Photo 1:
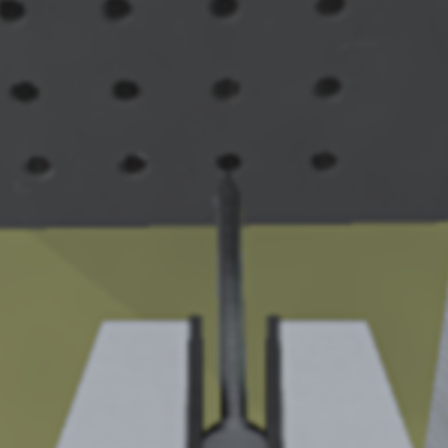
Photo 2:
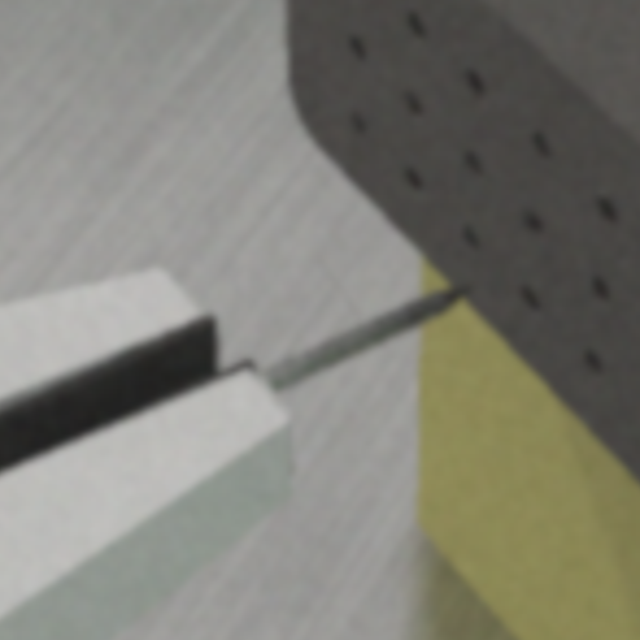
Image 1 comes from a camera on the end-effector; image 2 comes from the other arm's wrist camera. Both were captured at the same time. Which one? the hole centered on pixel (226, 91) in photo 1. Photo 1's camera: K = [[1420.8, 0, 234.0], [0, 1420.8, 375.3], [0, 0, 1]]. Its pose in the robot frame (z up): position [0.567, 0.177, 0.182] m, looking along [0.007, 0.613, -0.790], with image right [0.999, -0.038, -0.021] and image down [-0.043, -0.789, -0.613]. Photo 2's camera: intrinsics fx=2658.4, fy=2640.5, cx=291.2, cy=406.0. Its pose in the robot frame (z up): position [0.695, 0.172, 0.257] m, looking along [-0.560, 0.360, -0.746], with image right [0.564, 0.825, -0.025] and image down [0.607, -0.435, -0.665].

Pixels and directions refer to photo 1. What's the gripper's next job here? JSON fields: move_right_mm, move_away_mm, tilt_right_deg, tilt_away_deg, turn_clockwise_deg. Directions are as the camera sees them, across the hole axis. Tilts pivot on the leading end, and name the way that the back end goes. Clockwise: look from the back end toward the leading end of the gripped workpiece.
{"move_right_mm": -0.1, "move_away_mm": -4.1, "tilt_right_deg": -1, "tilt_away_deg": 2, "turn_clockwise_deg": 0}
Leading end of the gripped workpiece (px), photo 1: (227, 171)
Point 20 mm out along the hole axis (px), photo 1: (226, 250)
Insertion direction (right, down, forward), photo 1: [0.00, -0.79, 0.61]
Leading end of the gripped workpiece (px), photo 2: (472, 287)
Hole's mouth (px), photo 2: (534, 225)
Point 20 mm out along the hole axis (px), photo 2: (340, 317)
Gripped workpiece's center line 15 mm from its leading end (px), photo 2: (329, 354)
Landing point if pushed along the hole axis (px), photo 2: (531, 258)
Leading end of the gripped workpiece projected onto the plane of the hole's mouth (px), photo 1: (227, 124)
